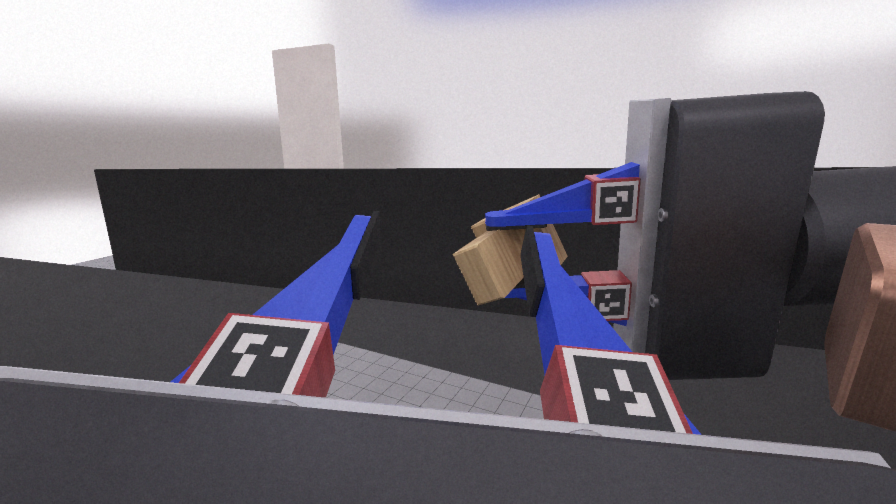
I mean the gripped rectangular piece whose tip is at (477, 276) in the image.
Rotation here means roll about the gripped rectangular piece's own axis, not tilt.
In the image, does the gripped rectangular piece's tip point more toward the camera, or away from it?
Toward
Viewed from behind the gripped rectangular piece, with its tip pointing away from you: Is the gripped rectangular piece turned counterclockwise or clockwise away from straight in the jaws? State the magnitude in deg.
25° clockwise
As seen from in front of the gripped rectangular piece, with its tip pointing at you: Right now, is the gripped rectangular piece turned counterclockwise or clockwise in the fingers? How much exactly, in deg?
25° counterclockwise
